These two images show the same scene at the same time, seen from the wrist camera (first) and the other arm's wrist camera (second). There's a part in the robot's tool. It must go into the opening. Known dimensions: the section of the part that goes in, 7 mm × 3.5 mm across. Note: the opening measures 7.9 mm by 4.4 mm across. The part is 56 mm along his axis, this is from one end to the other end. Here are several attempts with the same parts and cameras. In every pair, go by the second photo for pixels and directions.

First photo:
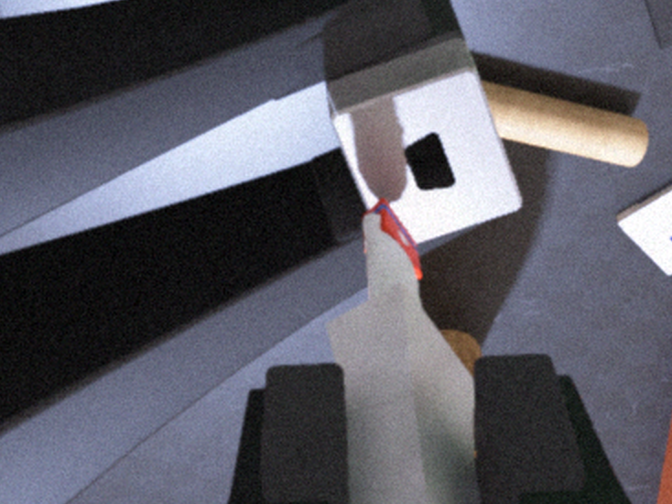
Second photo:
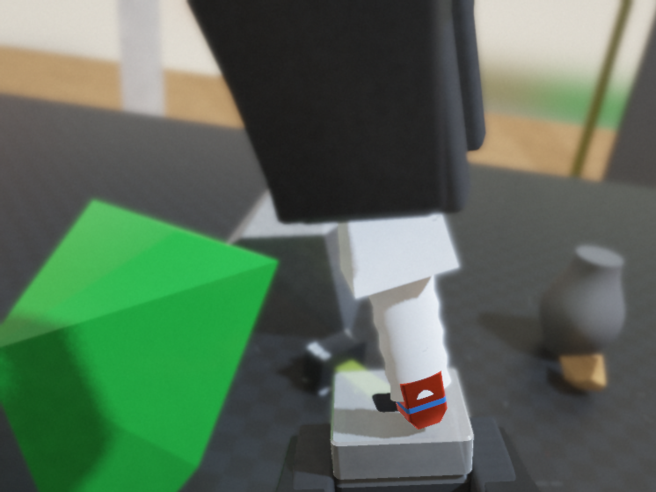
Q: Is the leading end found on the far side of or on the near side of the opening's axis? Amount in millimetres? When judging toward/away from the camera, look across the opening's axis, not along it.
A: near side, 6 mm
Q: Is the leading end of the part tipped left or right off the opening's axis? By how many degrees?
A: right, 9°
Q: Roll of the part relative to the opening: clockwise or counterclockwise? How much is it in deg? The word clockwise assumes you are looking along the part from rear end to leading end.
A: counterclockwise, 13°
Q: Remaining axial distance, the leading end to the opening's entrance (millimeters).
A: 2 mm

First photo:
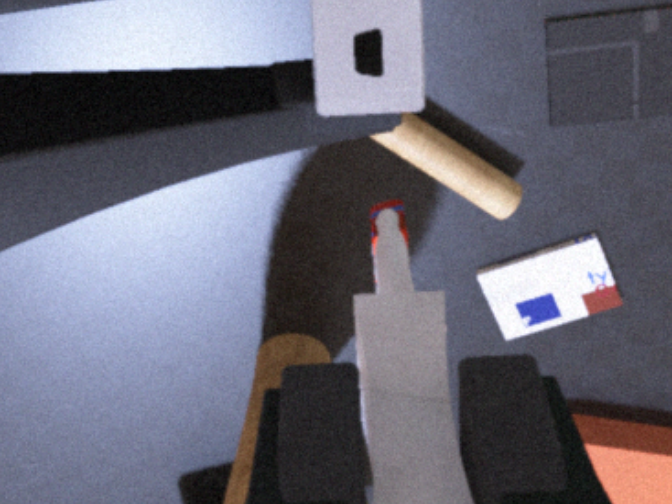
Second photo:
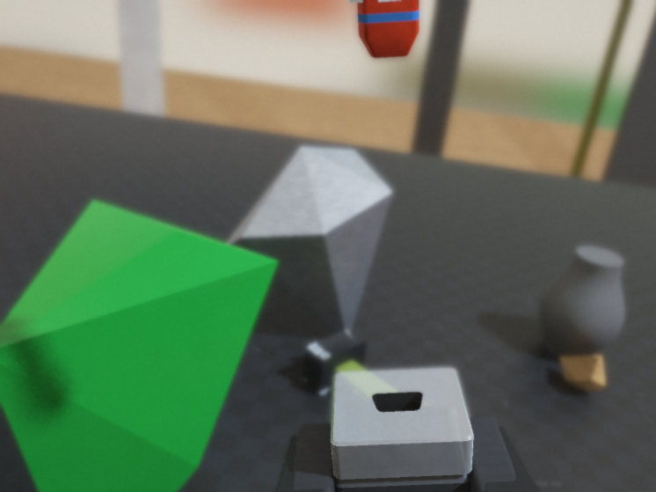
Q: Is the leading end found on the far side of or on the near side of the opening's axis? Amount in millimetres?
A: 0 mm
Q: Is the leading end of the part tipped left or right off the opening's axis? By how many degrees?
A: 0°
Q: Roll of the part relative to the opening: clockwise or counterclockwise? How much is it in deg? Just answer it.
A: 0°
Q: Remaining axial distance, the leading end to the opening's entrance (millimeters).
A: 50 mm

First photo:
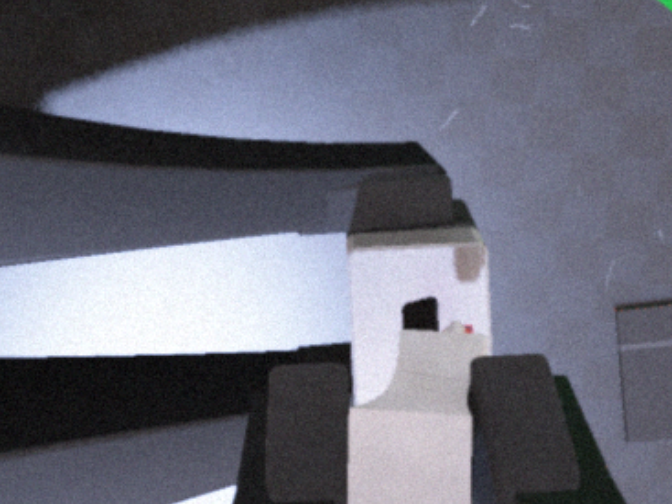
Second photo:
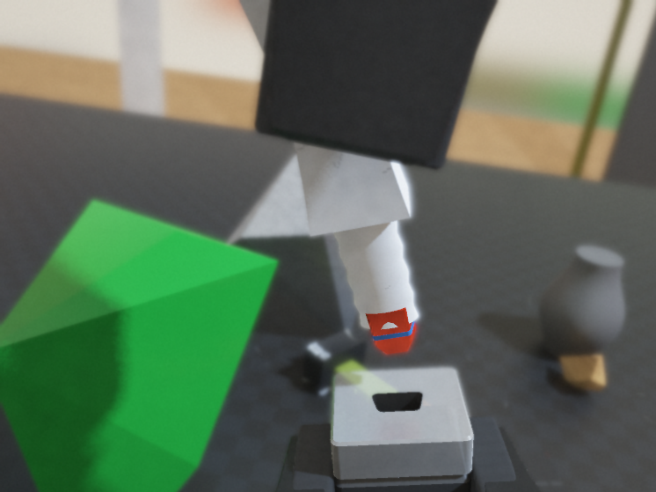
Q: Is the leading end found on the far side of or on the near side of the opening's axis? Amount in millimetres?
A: far side, 4 mm
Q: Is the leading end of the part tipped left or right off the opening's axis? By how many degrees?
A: right, 10°
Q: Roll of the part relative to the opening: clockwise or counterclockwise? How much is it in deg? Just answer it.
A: clockwise, 3°
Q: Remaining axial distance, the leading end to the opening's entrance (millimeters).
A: 7 mm
